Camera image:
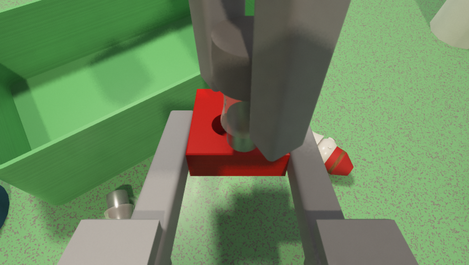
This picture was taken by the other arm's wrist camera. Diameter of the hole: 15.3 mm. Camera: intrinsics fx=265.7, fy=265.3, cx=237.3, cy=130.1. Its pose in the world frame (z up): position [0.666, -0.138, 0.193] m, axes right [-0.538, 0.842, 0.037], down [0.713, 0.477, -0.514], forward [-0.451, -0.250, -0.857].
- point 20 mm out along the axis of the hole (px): (226, 89)
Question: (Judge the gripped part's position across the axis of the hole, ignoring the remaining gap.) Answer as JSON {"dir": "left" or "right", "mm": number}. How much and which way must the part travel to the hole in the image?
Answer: {"dir": "left", "mm": 7}
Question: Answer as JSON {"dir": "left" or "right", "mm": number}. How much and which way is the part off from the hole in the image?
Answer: {"dir": "right", "mm": 7}
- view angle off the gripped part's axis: 39°
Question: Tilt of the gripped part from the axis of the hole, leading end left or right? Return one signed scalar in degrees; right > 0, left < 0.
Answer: -2
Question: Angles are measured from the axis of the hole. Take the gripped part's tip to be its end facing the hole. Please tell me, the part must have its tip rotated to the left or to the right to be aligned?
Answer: To the right.
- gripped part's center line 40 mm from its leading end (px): (250, 52)
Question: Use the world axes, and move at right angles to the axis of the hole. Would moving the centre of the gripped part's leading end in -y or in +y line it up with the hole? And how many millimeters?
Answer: -y, 14 mm
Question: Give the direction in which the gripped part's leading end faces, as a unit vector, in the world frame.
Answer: [0.14, 0.09, -0.99]
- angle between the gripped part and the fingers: 5°
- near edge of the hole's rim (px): (227, 136)
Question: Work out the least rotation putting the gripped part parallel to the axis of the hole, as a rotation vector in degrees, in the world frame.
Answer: [3, -2, 0]
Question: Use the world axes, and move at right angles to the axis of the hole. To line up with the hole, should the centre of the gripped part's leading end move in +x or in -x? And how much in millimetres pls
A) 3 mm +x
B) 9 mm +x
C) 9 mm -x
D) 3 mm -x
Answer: C
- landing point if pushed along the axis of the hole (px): (243, 150)
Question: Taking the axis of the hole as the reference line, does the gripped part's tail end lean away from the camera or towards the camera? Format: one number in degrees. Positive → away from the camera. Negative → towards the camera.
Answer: -3
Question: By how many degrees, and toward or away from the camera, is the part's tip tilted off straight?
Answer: 3 degrees, away from the camera.
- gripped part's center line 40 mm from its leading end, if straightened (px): (245, 48)
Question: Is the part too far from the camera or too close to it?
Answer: Too close to the camera, by 16 mm.
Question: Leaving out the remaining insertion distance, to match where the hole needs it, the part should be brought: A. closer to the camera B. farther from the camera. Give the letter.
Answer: B
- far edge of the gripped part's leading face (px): (243, 127)
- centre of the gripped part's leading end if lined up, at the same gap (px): (227, 113)
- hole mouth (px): (228, 124)
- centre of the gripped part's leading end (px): (243, 139)
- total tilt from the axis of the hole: 4°
